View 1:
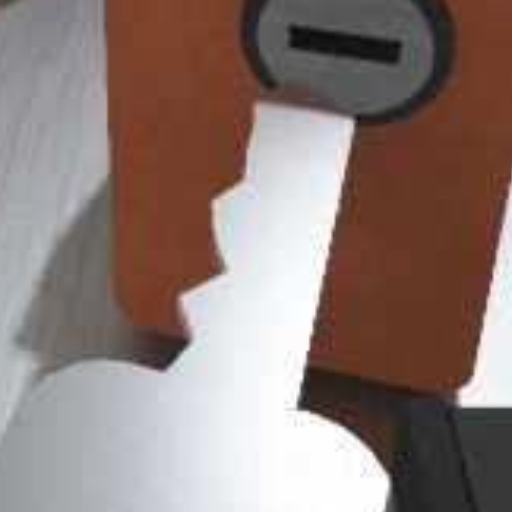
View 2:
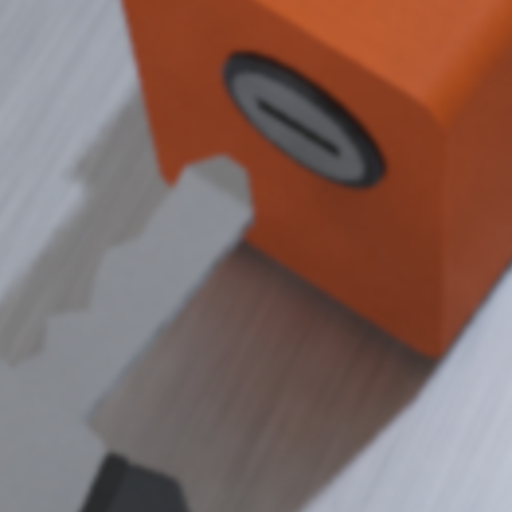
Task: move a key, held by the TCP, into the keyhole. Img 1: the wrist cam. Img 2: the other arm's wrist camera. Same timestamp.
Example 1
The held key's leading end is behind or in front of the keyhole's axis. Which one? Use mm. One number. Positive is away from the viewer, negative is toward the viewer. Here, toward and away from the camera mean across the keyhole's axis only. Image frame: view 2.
1.4
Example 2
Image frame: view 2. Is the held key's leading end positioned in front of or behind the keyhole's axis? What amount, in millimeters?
behind, 1.4 mm
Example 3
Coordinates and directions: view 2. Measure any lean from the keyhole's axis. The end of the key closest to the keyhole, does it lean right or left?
It leans right.
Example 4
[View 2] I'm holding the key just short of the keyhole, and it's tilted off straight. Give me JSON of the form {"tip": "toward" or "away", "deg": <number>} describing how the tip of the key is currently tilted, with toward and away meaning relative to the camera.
{"tip": "toward", "deg": 4}
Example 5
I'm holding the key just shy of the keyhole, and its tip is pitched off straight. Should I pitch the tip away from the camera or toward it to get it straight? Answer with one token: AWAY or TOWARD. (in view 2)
AWAY
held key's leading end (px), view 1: (303, 93)
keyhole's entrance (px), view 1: (343, 44)
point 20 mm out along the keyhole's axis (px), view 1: (314, 220)
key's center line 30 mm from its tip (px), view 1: (206, 448)
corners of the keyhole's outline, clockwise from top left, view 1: (289, 24), (401, 41), (398, 65), (288, 48)
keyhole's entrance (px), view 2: (298, 127)
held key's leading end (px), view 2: (236, 166)
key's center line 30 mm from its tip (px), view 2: (22, 419)
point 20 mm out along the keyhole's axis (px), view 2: (167, 292)
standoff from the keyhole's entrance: 6.3 mm
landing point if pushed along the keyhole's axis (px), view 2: (276, 116)
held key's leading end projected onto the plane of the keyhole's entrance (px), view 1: (313, 46)
